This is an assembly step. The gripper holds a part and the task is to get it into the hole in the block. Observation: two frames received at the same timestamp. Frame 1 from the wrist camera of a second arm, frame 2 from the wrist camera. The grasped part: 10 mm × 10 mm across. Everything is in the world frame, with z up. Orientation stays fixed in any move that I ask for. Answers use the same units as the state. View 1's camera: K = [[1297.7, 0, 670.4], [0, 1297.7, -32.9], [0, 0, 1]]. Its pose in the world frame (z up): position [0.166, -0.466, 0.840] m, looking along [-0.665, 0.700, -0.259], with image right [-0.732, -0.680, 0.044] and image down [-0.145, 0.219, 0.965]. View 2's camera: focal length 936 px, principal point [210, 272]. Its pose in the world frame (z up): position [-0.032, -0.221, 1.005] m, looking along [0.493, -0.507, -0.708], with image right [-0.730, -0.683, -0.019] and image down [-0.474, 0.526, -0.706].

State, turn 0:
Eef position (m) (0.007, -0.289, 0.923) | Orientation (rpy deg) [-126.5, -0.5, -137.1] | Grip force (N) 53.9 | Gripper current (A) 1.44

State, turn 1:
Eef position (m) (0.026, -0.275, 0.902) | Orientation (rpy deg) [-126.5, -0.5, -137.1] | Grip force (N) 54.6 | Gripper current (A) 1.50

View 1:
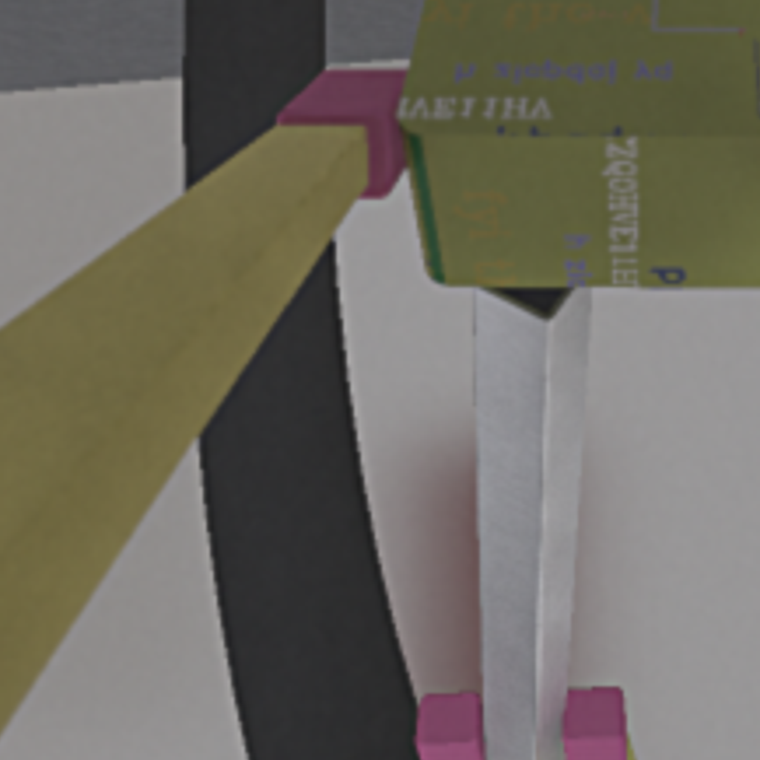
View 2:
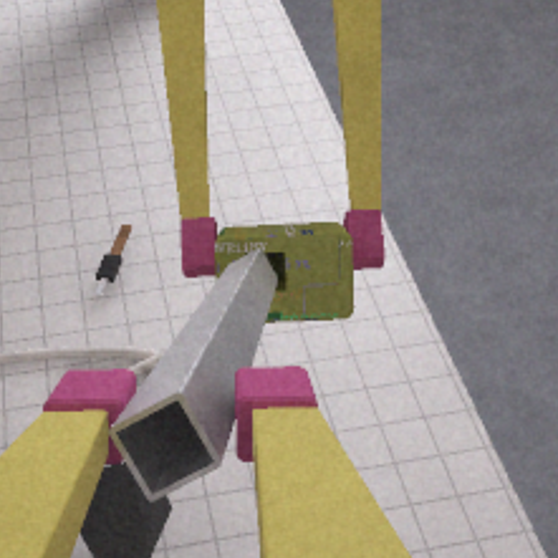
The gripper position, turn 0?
(0.007, -0.289, 0.923)
